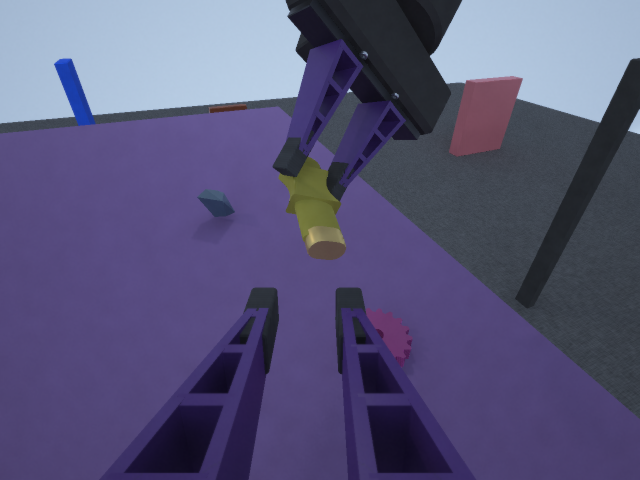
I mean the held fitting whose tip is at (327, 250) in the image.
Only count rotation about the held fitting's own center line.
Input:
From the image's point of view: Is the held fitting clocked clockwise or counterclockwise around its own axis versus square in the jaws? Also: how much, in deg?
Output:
Counterclockwise, 26°
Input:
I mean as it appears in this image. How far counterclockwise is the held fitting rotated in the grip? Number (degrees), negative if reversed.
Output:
26
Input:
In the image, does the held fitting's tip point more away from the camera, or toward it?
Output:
Toward
